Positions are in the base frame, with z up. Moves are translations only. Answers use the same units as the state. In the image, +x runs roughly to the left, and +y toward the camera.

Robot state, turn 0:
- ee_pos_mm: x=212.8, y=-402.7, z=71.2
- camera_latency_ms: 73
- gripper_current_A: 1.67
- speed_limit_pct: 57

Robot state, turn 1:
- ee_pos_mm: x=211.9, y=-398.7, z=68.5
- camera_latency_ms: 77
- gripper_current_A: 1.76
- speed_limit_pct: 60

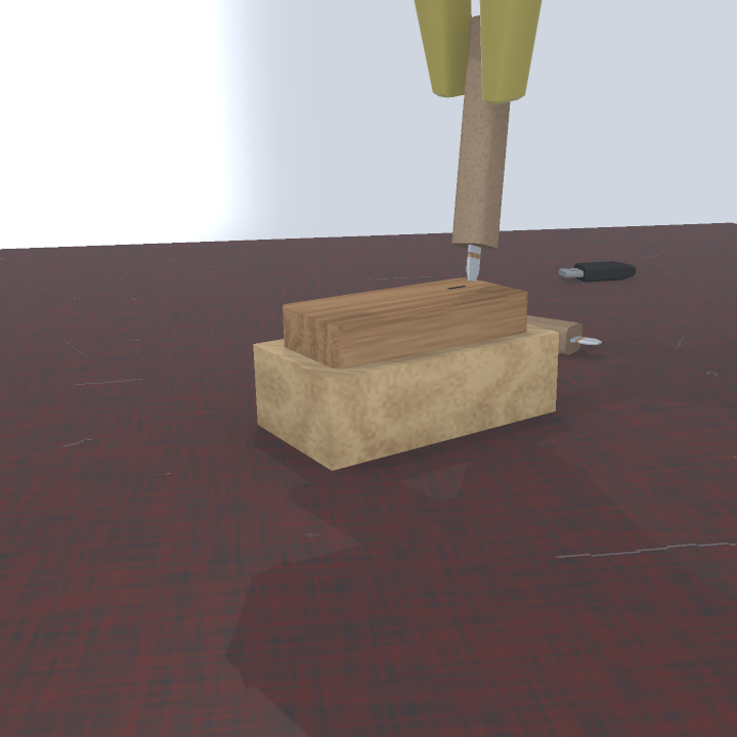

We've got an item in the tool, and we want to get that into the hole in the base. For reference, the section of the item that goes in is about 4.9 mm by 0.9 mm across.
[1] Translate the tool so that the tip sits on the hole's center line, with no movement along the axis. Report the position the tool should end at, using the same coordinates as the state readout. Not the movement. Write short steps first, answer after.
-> Now at x=211.9, y=-398.7, z=68.5
Move by x=3.1, y=-5.1, z=0.0
x: 211.9 + 3.1 = 215.0
y: -398.7 - 5.1 = -403.8
z: 68.5 + 0.0 = 68.5
Answer: x=215.0, y=-403.8, z=68.5
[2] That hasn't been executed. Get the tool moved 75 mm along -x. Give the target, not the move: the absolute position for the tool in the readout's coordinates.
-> x=136.9, y=-398.7, z=68.5
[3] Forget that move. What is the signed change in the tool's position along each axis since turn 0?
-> x=-0.9, y=4.0, z=-2.7
